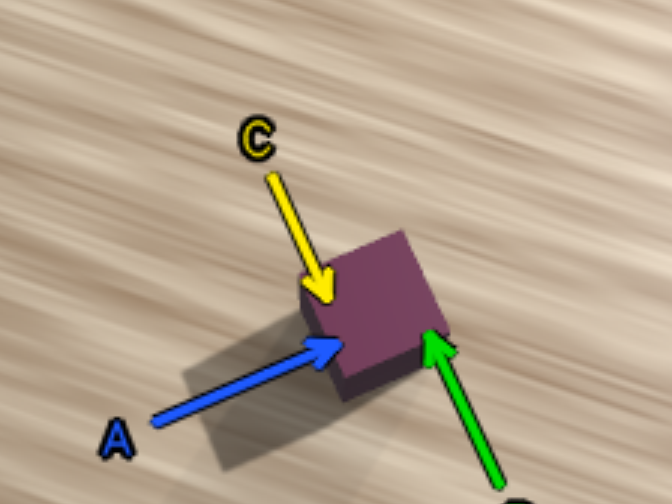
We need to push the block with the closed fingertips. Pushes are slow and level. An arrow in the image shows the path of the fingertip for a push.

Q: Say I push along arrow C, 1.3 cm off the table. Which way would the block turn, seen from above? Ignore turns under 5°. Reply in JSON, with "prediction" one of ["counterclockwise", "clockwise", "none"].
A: {"prediction": "counterclockwise"}
